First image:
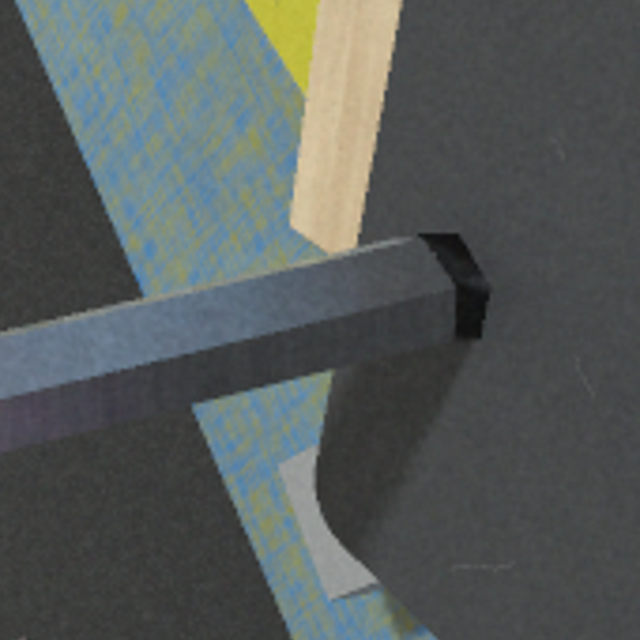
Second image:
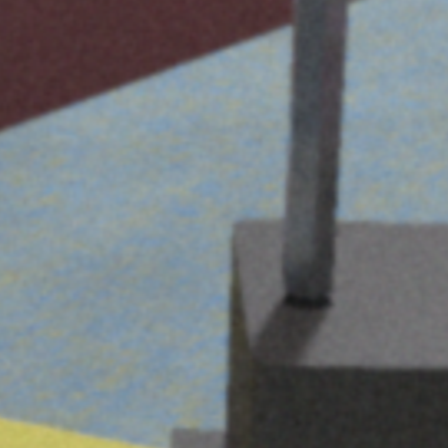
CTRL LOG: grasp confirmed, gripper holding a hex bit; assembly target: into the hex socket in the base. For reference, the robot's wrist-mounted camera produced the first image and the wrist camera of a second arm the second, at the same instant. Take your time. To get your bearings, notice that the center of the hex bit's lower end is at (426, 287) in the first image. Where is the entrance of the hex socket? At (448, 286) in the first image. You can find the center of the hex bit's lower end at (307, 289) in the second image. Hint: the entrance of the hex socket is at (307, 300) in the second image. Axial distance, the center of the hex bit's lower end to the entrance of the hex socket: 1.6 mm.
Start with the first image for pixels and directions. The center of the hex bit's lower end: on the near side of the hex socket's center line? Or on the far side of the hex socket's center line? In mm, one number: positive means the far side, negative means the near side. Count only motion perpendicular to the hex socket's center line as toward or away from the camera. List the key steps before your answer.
The first image: tip at (426, 287), hex socket at (448, 286)
The second image: tip at (307, 289), hex socket at (307, 300)
Let g be the gap along the axis, d the offset away from the first image's camera, and s the offset downward in the first image
s ≈ -0.1 mm
In the first image it looks 1.3 mm out along the axis: 0.78 g + 0.62 d = 1.3
In the second image it looks 1.5 mm out along the axis: 0.94 g - 0.23 d - 0.26 s = 1.5
Solving: g = 1.6 mm, d = 0.1 mm
=> 0.1
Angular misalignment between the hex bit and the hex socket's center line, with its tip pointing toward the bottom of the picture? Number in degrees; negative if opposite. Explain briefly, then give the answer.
Tip at (426, 287)
30 mm back along its center line: (3, 390)
If it were straight, that would be at (9, 339)
The difference has a component of 50.6 px toward the bottom of the picture
At about 17.22 px/mm, that's 50.6 / 17.22 = 2.9 mm
Its back end leans asin(2.9 / 30) = 6° that way, so its tip points toward the top of the picture
=> -6
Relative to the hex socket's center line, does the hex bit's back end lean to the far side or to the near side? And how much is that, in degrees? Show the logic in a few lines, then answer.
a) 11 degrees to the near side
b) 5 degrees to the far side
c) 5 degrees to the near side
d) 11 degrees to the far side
Tip at (426, 287)
30 mm back along its center line: (3, 390)
If it were straight, that would be at (9, 339)
The difference has a component of 19.4 px to the far side
At about 7.81 px/mm, that's 19.4 / 7.81 = 2.5 mm
Its back end leans asin(2.5 / 30) = 5° that way, so its tip points to the near side
=> b
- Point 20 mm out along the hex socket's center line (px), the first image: (177, 320)
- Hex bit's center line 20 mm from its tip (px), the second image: (313, 152)
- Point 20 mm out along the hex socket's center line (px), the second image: (314, 157)
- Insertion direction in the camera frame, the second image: [-0.07, 0.92, 0.38]
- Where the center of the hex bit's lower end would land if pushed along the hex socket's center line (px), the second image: (306, 300)
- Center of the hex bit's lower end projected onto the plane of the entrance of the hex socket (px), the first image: (447, 284)
